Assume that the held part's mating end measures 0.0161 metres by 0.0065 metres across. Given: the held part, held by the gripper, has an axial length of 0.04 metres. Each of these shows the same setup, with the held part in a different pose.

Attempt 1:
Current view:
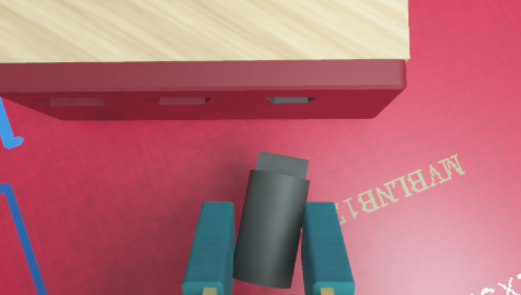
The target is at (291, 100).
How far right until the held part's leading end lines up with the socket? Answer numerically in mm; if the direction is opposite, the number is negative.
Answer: 3
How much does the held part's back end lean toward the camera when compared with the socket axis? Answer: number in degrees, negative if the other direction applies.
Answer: 0
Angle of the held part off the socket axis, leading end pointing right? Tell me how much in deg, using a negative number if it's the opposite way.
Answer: 11
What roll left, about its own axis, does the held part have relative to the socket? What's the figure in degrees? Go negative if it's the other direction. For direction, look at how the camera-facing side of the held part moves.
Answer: -2
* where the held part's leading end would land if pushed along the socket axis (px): (283, 99)
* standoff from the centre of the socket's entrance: 19 mm

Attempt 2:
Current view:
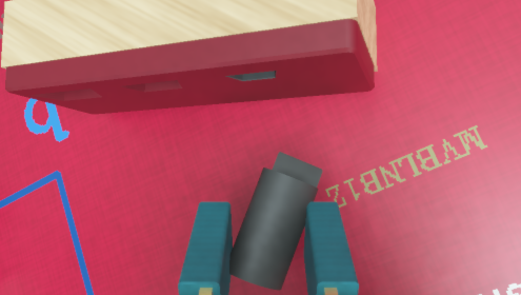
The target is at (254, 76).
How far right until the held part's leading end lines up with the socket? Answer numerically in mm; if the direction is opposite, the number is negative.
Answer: -14
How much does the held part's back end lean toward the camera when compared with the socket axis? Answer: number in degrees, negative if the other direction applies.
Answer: -1
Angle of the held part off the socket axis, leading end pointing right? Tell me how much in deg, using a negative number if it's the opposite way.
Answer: 21
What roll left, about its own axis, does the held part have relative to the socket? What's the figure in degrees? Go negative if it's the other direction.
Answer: -38
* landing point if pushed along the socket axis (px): (297, 78)
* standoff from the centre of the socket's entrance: 27 mm

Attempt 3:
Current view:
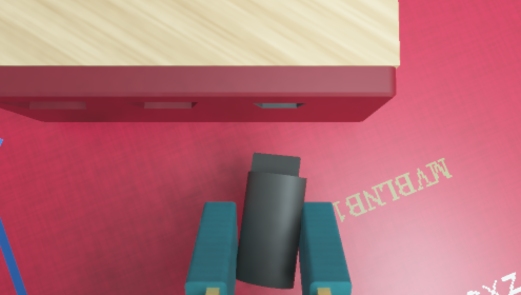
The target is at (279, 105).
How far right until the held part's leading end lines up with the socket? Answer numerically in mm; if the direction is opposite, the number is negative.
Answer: 0
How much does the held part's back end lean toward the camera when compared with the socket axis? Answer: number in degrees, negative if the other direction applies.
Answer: 0
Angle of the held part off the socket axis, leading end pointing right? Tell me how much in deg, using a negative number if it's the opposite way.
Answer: 8
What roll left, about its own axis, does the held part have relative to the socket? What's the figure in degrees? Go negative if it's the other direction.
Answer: 19
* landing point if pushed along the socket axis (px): (279, 105)
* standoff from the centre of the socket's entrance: 16 mm

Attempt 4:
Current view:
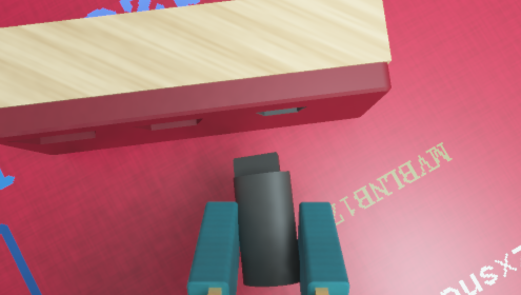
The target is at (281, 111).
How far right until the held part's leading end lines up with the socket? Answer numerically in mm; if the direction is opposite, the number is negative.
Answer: 9
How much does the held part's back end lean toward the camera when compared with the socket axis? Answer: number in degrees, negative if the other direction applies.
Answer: 0
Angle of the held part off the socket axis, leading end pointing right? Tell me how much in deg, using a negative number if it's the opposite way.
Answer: 1
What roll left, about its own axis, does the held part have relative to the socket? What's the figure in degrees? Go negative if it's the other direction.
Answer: 27
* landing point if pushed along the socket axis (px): (253, 111)
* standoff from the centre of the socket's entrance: 14 mm

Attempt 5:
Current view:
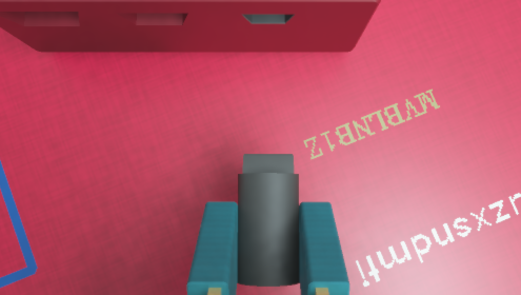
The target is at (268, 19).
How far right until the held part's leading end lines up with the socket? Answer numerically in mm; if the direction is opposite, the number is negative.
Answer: 0
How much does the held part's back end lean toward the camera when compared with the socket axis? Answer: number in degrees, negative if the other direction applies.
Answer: 0
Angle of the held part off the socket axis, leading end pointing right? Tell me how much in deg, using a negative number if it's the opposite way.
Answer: 0
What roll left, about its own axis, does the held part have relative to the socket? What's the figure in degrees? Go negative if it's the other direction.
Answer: 0
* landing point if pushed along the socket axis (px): (268, 19)
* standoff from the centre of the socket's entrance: 46 mm

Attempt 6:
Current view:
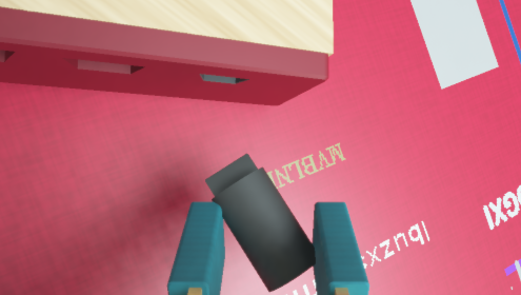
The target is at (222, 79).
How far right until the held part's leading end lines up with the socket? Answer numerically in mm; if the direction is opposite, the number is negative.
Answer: -2
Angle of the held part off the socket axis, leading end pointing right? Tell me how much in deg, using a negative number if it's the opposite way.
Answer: -33
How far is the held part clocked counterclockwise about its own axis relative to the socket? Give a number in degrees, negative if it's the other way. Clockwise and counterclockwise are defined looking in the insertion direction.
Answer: 21
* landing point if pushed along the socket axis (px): (227, 75)
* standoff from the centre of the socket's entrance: 30 mm

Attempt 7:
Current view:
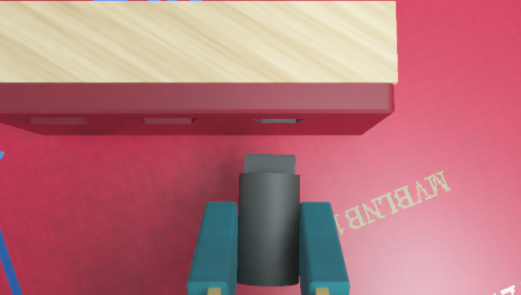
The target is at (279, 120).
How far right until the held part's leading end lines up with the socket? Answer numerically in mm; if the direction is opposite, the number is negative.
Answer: 3
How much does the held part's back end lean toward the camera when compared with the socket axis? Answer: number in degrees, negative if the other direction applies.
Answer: 0
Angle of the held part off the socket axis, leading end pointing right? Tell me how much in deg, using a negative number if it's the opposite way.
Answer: 1
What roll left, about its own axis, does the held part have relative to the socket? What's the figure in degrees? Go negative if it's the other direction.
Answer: 0
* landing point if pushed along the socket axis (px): (270, 120)
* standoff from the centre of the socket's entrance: 11 mm

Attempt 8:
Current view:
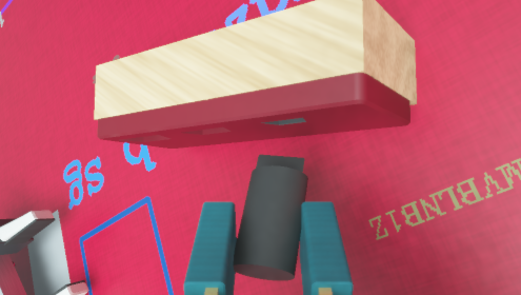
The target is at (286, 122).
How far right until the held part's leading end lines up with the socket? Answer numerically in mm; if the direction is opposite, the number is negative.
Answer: 2
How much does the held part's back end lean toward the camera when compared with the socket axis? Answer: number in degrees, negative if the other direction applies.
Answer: 27
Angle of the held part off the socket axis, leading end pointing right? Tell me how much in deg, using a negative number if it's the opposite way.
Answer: 9
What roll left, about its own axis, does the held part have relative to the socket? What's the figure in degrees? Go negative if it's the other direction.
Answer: -26
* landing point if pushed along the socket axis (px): (282, 121)
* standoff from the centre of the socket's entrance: 14 mm
